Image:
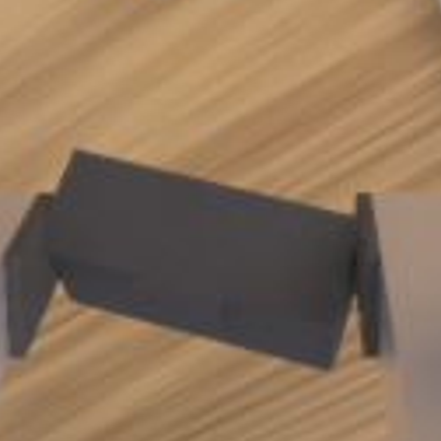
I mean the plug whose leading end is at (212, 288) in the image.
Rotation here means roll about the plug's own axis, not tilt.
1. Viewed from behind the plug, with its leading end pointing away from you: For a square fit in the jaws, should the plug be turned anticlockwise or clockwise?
anticlockwise

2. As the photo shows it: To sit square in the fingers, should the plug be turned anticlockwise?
yes

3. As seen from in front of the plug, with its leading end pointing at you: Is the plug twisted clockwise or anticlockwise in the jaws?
anticlockwise
